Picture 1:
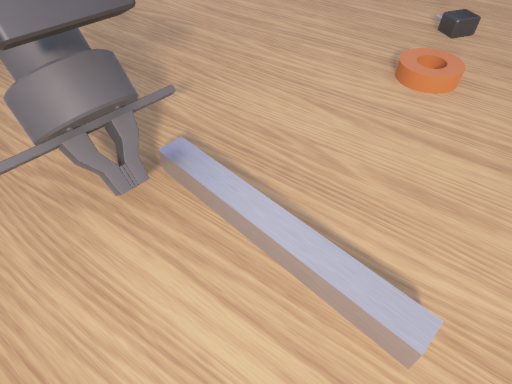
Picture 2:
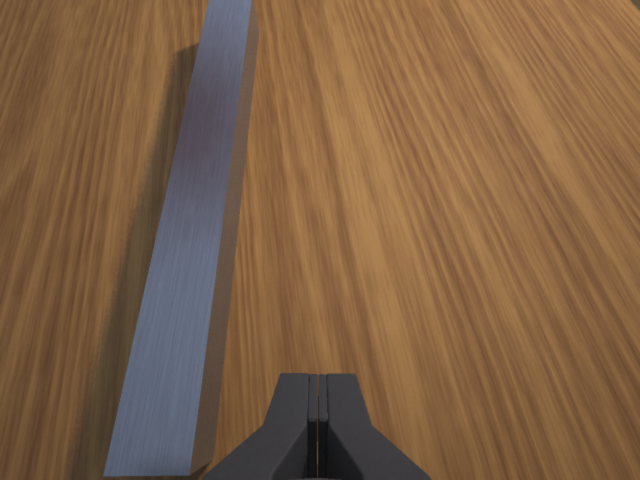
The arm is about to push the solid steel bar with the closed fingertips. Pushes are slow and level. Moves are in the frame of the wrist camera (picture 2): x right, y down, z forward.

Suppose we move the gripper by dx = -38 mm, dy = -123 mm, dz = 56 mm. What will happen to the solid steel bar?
It slides along with almost no turn.

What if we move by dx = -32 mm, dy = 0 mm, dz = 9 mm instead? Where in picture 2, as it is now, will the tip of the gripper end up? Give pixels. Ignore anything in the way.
(225, 390)

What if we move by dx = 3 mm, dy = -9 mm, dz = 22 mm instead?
(326, 349)

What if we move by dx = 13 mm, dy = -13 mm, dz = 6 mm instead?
(356, 353)

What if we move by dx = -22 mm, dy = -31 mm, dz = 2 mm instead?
(249, 303)

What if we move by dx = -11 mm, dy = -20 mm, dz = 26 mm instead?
(291, 318)

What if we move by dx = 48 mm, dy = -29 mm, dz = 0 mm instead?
(472, 310)

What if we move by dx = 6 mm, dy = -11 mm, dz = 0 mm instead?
(336, 367)
